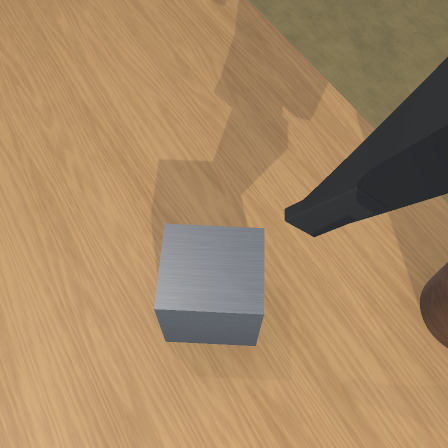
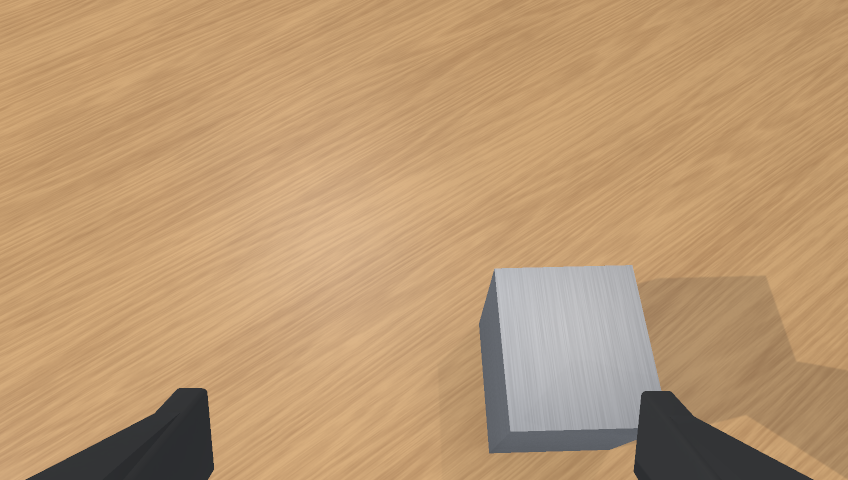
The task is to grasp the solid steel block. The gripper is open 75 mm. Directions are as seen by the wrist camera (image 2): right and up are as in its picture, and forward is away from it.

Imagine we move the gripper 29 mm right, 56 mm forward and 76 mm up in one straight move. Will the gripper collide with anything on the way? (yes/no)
no

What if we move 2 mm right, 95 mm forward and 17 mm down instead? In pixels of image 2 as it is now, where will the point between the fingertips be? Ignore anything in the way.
(430, 382)

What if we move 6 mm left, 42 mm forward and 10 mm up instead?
(401, 333)

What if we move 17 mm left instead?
(327, 430)

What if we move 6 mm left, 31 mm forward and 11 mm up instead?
(399, 335)
